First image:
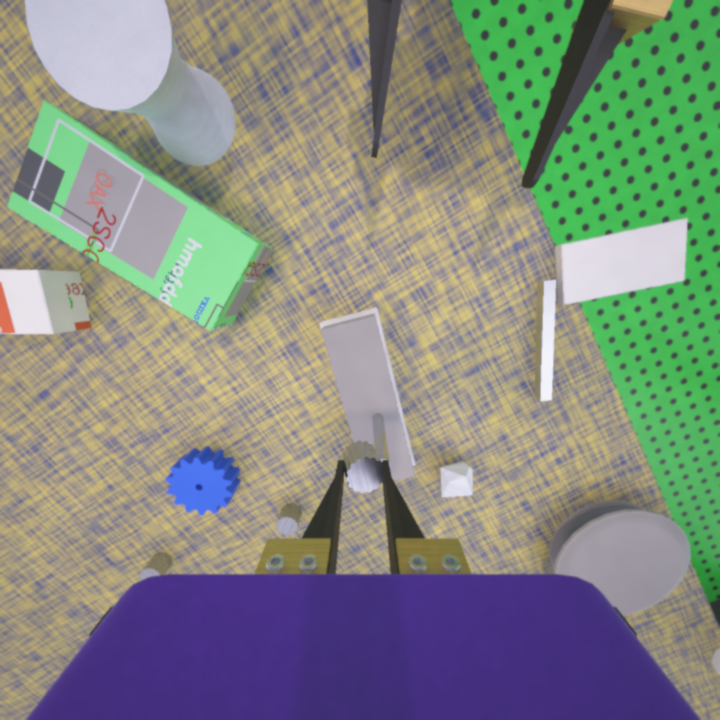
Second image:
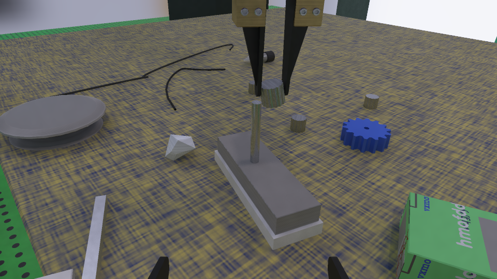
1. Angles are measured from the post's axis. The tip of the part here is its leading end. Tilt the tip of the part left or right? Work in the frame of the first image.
Right
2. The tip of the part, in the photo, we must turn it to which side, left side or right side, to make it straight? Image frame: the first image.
right
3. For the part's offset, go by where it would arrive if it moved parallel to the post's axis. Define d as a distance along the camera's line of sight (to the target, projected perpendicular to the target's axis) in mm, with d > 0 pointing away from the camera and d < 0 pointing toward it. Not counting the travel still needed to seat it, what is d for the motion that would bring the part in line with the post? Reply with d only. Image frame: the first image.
6.2
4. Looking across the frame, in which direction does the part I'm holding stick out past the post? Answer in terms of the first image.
To the left.
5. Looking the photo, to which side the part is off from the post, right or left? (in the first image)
Left
